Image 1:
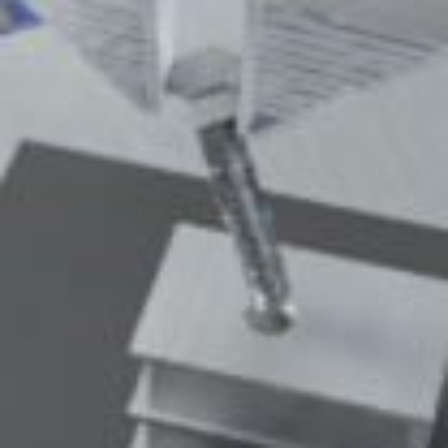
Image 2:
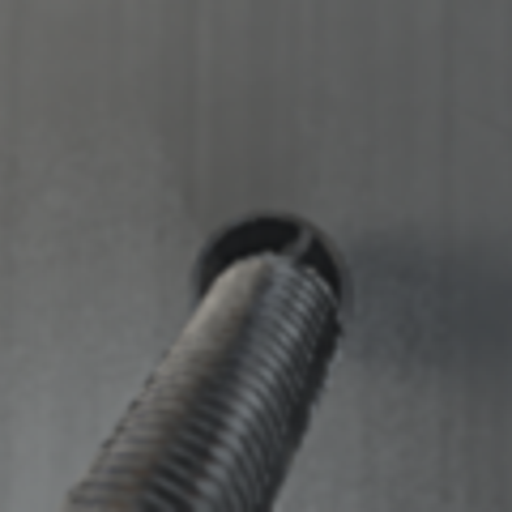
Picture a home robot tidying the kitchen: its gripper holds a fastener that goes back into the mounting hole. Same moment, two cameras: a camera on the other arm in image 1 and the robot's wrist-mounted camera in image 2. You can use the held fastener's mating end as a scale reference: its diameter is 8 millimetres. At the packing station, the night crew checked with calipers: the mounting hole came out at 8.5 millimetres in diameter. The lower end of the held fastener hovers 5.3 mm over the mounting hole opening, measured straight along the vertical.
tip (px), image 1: (271, 296)
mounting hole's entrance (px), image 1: (270, 316)
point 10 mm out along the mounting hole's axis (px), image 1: (274, 280)
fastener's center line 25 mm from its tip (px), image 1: (240, 197)
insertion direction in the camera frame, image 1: [-0.03, 0.63, 0.77]
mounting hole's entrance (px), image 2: (271, 294)
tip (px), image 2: (277, 323)
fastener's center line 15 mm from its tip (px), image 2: (216, 429)
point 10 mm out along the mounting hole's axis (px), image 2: (288, 356)
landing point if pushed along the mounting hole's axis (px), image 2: (268, 291)
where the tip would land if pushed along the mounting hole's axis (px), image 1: (269, 316)
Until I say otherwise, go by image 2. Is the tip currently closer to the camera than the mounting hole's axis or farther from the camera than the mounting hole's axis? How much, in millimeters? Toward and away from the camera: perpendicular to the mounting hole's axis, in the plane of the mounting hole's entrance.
0.2 mm closer
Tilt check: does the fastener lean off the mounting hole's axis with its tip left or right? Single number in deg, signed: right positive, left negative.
16
